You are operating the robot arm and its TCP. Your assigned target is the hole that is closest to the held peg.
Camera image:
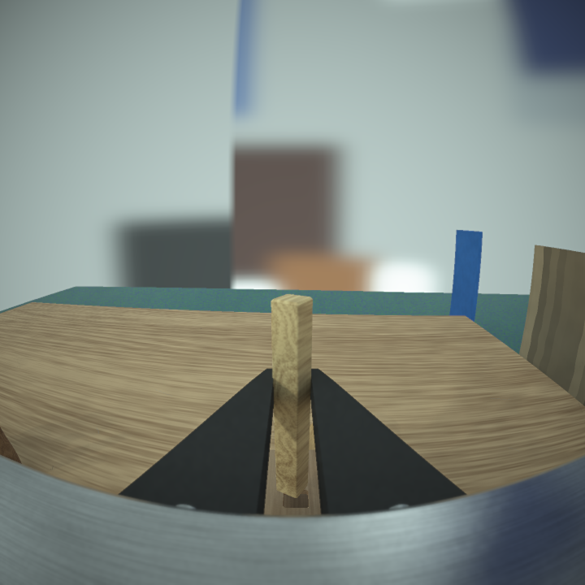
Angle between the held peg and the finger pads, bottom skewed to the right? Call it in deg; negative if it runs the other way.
0
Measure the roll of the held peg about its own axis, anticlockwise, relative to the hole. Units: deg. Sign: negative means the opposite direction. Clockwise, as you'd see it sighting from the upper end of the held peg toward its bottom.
-31
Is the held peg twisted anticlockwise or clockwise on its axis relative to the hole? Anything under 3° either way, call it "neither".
clockwise
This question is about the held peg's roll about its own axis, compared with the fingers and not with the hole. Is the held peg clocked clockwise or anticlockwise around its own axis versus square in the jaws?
clockwise
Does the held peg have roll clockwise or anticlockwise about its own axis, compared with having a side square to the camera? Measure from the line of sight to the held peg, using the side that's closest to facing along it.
clockwise
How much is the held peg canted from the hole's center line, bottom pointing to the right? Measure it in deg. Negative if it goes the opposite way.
0
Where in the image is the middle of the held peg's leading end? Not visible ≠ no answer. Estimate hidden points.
(292, 488)
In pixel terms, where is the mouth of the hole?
(295, 498)
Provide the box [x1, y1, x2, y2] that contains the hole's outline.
[283, 489, 309, 507]
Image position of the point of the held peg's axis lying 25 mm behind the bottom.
(292, 449)
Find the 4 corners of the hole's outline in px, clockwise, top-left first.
(283, 489), (308, 489), (309, 507), (283, 507)
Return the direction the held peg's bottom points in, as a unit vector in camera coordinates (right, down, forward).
[0.00, 0.98, 0.21]
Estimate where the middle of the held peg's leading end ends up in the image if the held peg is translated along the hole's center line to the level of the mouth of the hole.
(292, 498)
